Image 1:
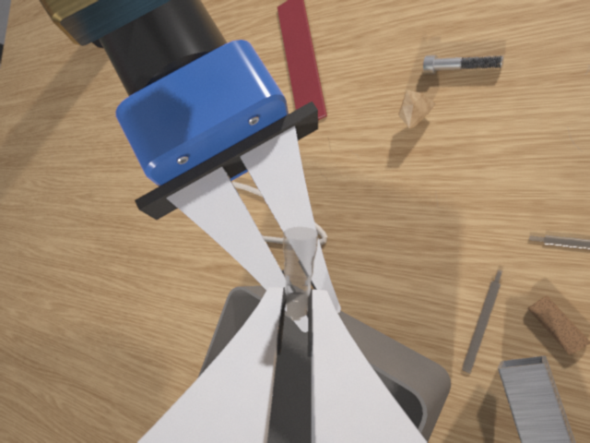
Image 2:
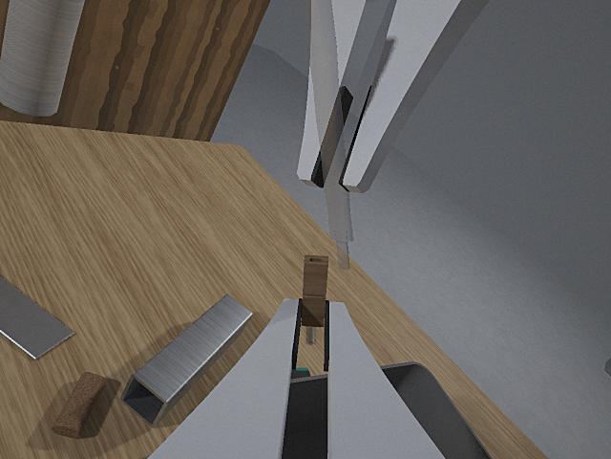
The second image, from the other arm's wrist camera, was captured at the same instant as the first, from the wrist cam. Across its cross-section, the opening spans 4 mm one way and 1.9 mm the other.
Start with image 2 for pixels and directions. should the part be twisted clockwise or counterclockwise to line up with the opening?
counterclockwise
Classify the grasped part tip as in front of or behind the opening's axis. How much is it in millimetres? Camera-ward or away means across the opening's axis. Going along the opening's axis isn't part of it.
4.1 mm in front
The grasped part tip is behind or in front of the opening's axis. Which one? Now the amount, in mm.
4.1 mm in front
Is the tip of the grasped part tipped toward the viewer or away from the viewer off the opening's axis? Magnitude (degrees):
1.3° away
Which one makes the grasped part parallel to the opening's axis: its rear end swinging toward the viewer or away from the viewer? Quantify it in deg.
1.3° away
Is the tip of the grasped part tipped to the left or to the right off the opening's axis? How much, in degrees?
9.6° right
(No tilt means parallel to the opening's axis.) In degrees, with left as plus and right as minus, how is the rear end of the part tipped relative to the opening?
+9.6°
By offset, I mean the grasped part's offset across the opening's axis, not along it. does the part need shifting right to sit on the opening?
no
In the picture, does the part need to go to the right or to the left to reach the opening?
It needs to go to the left.
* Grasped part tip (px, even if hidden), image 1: (296, 319)
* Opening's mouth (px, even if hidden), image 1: (320, 318)
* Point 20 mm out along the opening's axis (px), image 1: (316, 312)
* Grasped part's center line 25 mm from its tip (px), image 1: (297, 303)
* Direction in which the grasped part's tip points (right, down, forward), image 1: [-0.01, 0.42, 0.91]
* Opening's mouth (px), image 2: (316, 259)
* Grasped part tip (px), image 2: (344, 268)
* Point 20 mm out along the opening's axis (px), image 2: (320, 196)
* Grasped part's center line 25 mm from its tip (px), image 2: (336, 186)
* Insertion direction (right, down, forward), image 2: [-0.04, 0.89, 0.45]
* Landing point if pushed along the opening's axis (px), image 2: (344, 269)
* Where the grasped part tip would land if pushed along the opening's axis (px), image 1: (296, 319)
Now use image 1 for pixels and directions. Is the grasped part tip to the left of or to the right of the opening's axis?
Left
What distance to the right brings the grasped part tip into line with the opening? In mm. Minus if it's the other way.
9.2
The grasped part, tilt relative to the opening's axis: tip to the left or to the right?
Left
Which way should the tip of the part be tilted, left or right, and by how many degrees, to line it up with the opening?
Right, 7.9 degrees
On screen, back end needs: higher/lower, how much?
Lower, 5.5°
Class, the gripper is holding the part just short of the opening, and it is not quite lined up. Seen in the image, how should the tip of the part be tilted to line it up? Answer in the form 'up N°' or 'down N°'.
up 5.5°
